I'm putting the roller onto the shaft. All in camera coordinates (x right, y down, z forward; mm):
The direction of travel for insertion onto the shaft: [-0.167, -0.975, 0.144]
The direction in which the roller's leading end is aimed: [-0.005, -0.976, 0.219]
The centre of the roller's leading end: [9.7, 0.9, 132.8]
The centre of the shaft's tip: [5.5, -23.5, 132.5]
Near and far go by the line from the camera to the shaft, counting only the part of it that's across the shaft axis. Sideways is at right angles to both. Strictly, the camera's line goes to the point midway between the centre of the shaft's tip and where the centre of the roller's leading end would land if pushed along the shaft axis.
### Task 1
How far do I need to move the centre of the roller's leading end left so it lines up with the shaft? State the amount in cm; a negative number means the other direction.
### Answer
-0.03
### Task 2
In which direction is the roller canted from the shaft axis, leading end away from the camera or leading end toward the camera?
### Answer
Away
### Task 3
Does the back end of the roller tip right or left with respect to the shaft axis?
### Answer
Left
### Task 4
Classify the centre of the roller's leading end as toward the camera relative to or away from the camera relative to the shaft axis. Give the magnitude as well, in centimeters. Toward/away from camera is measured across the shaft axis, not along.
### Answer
Away, 0.38 cm
